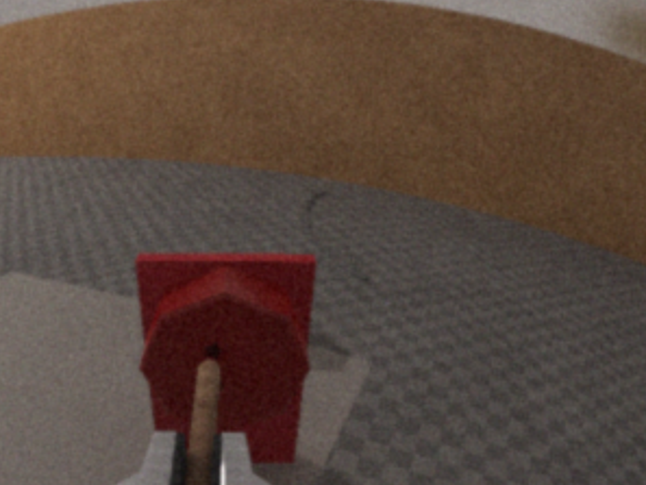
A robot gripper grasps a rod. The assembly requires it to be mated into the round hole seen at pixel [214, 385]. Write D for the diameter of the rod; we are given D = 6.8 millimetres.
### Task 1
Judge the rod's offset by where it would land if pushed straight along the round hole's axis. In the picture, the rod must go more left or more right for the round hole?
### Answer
More right
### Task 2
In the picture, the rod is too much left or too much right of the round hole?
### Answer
Too much left
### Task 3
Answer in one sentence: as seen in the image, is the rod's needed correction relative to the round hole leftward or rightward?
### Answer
Its needed correction is rightward.
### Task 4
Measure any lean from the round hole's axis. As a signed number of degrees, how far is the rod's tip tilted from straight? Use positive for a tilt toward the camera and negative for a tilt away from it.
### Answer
-2°
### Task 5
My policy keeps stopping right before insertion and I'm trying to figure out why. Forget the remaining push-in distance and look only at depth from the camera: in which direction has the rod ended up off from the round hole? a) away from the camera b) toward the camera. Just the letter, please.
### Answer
b
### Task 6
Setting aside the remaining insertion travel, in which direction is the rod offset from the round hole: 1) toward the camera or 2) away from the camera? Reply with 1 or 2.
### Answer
1
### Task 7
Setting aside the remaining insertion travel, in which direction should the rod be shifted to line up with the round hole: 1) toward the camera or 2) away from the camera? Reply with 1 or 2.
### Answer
2
